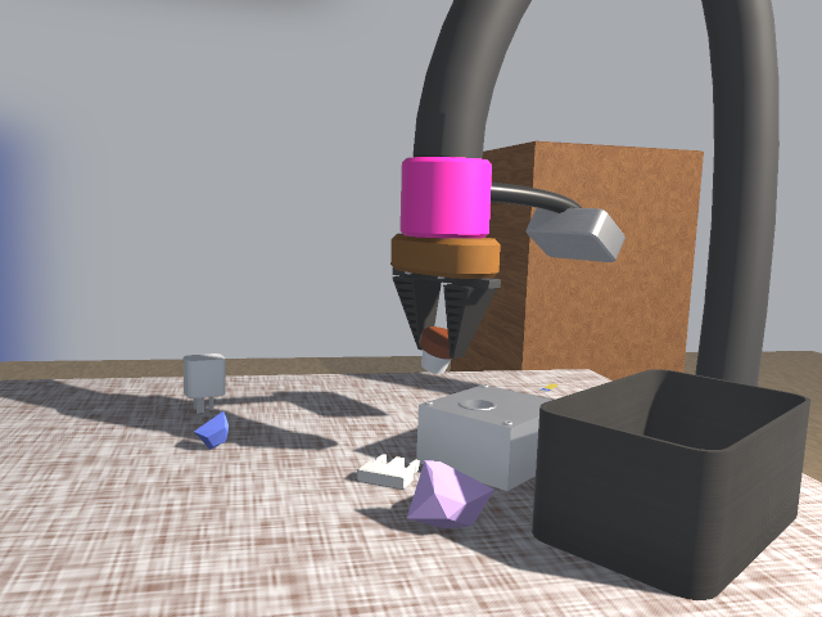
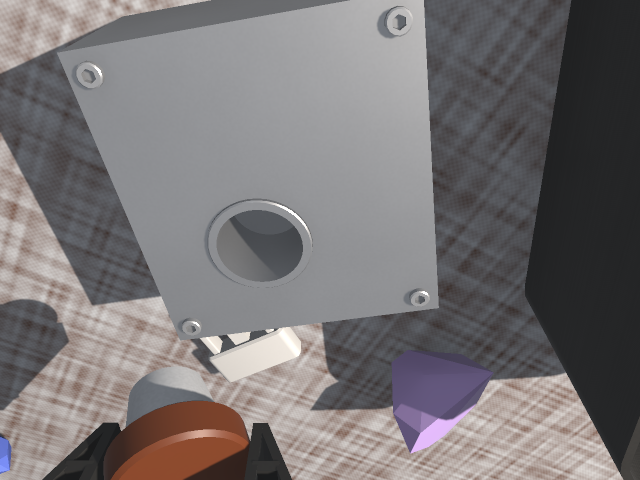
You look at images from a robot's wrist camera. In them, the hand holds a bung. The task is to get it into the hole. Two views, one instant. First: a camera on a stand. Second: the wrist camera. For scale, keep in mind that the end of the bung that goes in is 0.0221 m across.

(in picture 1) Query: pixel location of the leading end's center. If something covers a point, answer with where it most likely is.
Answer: (433, 366)

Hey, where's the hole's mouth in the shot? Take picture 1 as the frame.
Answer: (478, 403)

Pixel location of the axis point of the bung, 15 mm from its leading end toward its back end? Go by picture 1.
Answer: (438, 349)

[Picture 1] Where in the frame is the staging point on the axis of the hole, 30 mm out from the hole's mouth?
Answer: (480, 363)

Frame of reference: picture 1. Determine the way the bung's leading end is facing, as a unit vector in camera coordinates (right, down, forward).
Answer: [-0.26, 0.87, 0.42]

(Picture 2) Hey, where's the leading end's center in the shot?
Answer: (167, 393)

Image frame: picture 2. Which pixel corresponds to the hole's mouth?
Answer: (259, 247)

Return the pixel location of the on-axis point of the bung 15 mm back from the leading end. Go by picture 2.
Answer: (176, 443)

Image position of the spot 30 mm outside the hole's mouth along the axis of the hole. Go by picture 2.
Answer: (246, 324)

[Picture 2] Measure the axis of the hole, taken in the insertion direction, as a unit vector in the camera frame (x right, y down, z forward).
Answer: [0.00, -0.54, 0.84]

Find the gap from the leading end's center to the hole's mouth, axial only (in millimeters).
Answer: 26.6 mm

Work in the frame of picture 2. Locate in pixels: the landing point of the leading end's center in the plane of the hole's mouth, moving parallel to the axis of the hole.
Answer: (189, 321)

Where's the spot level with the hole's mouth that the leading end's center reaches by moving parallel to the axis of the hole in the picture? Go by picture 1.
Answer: (431, 402)

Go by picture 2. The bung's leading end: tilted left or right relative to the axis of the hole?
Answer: Left

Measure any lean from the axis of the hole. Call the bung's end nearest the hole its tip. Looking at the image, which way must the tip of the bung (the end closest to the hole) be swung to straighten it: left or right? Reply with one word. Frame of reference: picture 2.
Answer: right

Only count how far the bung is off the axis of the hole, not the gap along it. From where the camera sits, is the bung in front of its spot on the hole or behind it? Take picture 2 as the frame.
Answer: behind

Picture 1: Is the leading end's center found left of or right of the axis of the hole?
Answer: Left

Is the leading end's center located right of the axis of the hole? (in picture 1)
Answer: No
